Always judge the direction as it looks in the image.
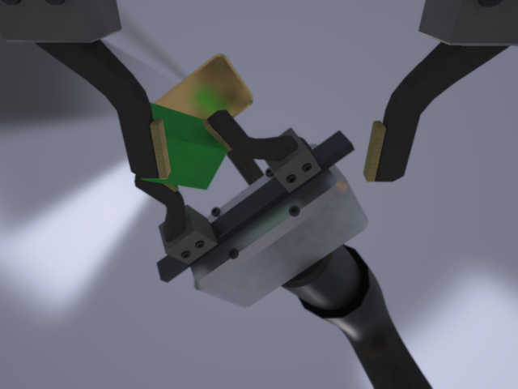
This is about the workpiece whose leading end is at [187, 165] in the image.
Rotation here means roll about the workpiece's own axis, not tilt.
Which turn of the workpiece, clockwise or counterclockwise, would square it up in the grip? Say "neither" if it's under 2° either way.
Clockwise
